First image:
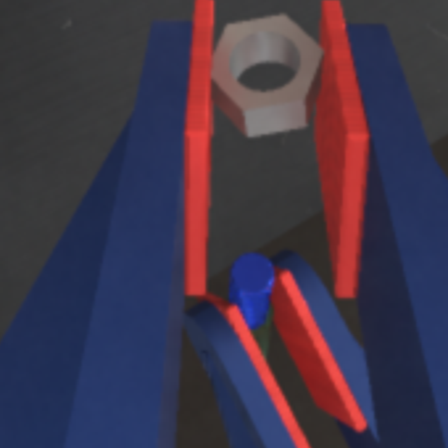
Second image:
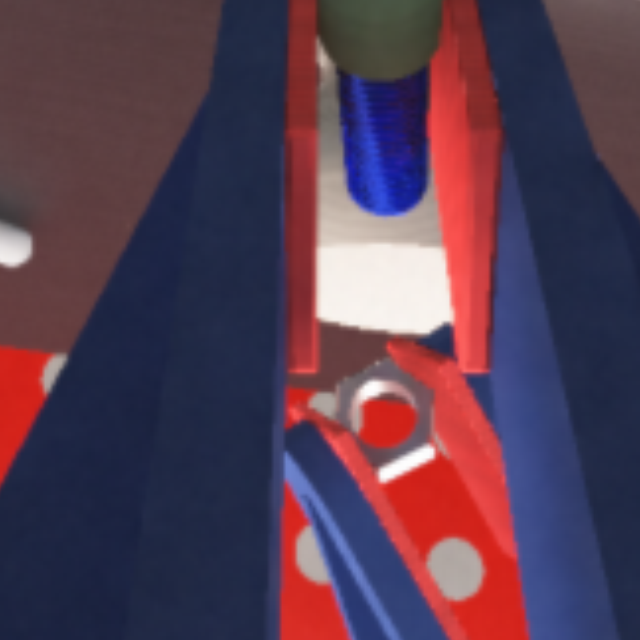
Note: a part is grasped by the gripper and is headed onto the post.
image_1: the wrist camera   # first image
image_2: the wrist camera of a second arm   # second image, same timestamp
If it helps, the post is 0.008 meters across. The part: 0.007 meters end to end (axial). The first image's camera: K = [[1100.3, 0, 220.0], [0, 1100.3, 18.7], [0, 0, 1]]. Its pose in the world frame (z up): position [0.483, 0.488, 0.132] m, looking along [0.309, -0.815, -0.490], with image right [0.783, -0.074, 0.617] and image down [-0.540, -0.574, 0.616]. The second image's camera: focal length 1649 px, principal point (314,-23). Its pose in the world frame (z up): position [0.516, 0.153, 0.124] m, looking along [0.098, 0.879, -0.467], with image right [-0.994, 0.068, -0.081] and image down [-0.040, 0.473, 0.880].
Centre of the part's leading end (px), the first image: (268,90)
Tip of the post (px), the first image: (252,273)
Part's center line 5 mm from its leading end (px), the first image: (265,69)
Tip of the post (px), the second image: (387,182)
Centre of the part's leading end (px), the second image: (383,413)
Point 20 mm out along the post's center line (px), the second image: (391,272)
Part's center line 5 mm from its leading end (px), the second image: (385,422)
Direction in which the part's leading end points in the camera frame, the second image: [-0.09, -0.46, -0.88]
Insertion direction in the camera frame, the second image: [-0.06, -0.58, -0.81]
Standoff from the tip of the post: 68 mm
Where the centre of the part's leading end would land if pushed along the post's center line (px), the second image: (366,157)
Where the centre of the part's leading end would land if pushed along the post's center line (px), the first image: (252,254)

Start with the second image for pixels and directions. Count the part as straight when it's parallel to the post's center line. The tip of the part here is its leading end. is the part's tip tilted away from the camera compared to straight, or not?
no

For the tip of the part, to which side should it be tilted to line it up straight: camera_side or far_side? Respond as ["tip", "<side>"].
["tip", "far_side"]

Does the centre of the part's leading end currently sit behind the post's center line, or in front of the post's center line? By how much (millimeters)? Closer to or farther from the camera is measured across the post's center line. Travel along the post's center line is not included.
3 mm behind

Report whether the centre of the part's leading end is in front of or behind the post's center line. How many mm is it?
3 mm behind
